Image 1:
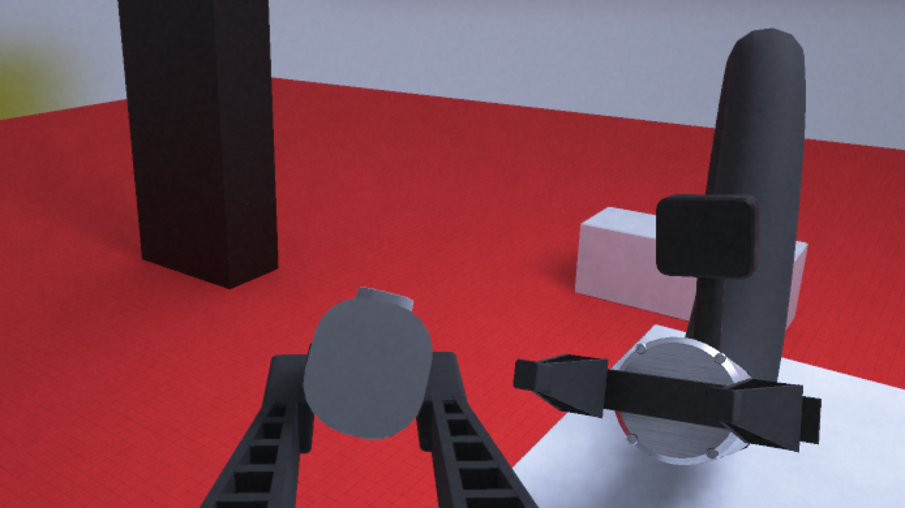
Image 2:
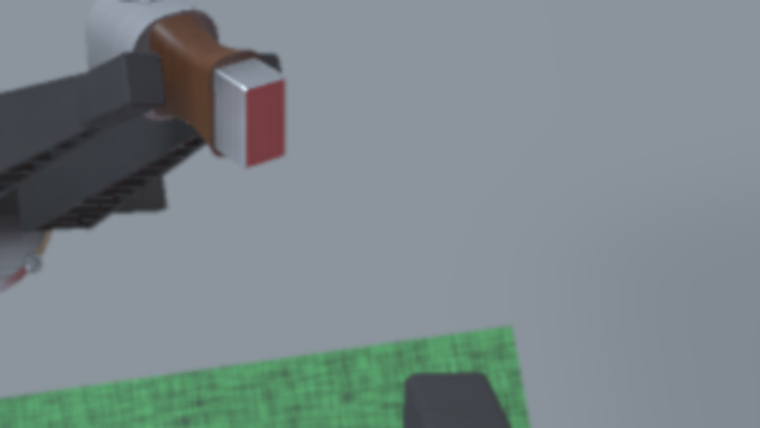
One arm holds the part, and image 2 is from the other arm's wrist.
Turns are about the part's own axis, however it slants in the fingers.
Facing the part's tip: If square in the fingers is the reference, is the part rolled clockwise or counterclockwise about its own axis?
Counterclockwise

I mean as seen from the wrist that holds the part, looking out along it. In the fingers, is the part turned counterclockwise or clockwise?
Clockwise

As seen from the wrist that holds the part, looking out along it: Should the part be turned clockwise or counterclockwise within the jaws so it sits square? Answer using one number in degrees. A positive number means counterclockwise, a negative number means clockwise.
15

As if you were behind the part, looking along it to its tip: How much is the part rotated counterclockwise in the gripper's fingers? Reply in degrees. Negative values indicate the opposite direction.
-15

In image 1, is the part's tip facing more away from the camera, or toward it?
Away
